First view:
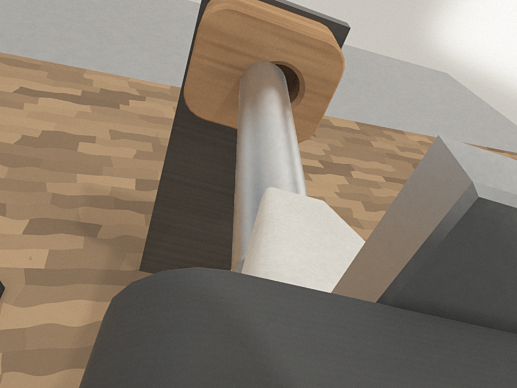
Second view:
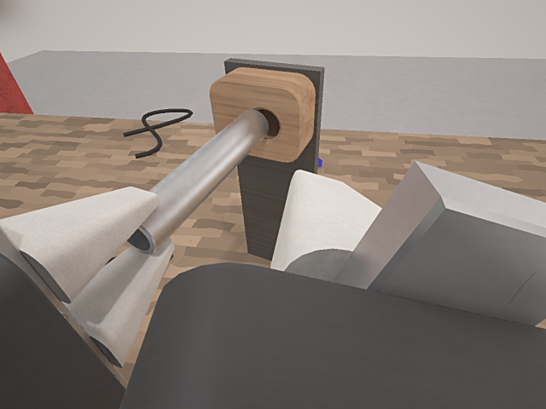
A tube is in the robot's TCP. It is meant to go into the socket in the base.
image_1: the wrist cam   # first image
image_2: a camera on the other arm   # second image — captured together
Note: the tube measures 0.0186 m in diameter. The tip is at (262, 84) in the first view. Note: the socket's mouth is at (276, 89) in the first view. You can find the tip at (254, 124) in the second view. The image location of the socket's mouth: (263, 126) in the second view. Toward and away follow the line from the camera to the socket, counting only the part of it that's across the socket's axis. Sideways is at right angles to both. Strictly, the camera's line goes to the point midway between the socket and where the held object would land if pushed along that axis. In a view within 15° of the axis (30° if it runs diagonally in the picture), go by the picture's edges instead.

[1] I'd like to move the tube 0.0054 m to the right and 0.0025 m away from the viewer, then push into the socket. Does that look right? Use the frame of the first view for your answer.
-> Yes. It's already straight, so go ahead.
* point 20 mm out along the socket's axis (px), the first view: (279, 111)
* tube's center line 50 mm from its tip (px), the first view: (267, 150)
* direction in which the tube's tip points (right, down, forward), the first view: [-0.02, -0.61, 0.79]
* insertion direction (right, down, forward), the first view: [-0.01, -0.61, 0.79]
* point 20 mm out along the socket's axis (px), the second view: (247, 141)
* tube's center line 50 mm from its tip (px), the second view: (208, 167)
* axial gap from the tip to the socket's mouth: 0.0002 m
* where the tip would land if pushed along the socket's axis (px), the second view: (254, 124)
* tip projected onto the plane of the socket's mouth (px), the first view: (262, 84)
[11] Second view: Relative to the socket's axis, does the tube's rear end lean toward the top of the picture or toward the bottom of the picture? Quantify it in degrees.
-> down, 0.3°
